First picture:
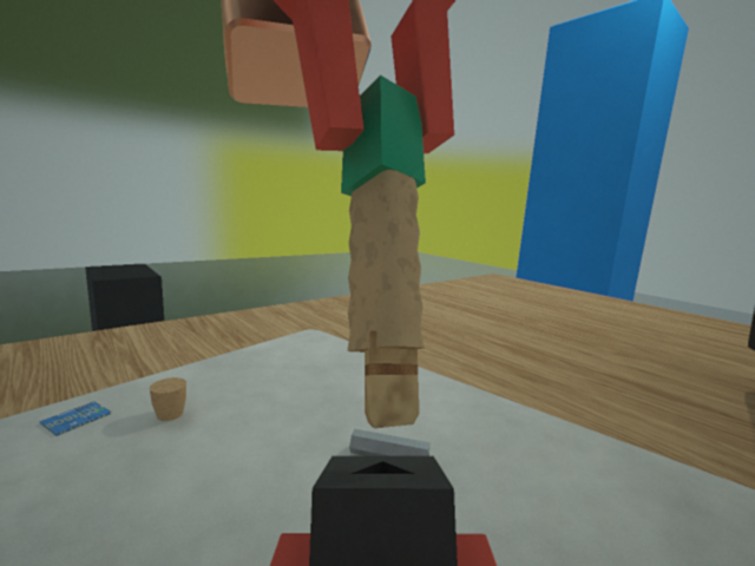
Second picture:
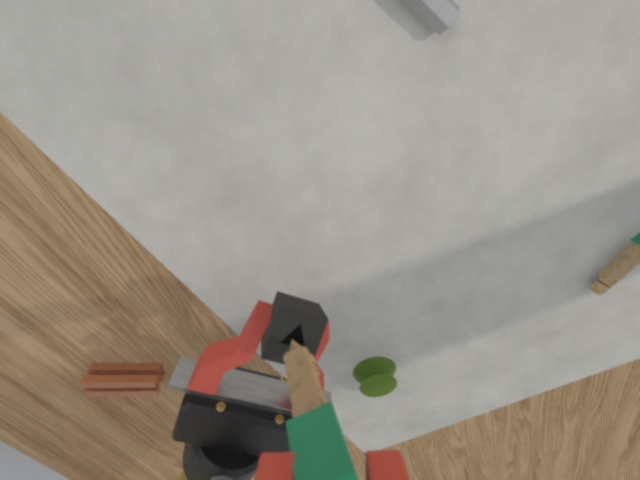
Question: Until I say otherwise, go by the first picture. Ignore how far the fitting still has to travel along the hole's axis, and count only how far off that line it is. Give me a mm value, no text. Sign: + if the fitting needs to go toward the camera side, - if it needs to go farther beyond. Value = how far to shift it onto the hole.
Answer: -2.1
